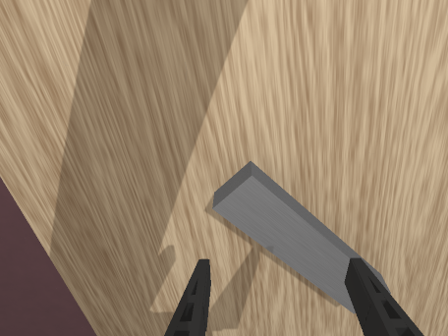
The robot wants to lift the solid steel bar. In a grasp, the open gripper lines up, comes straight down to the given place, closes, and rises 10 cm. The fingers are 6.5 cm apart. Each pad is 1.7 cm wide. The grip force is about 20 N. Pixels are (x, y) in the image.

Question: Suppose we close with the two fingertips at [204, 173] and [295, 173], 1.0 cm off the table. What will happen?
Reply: It slips out as the fingers close.
